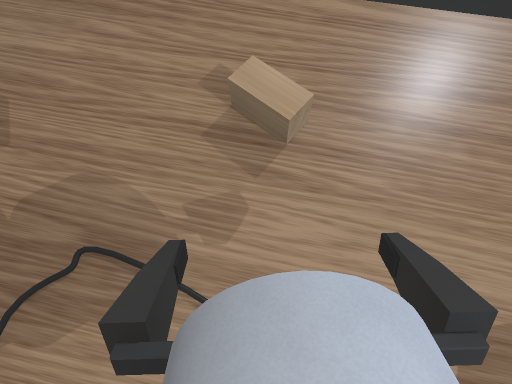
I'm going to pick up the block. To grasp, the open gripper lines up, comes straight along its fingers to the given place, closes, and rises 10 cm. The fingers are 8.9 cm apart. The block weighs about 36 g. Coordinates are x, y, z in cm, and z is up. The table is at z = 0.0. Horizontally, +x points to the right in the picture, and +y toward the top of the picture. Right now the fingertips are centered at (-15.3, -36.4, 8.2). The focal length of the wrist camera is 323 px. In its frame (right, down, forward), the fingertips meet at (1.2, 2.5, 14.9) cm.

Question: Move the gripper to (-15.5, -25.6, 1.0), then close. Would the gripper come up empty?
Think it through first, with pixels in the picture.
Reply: Open fingertips: (215, 132) and (327, 128)
Their height above the table: 1.0 cm
Way in: clear.
The fingers overlap it by 1.3 cm from their tips.
They meet a corner or a slope.
That's too steep for friction to hold.
Answer: Yes

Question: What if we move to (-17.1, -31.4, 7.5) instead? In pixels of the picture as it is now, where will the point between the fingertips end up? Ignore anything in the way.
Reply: (246, 156)

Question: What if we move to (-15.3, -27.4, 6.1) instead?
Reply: (276, 110)

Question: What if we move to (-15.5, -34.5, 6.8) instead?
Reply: (277, 214)

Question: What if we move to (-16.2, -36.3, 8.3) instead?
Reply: (264, 242)
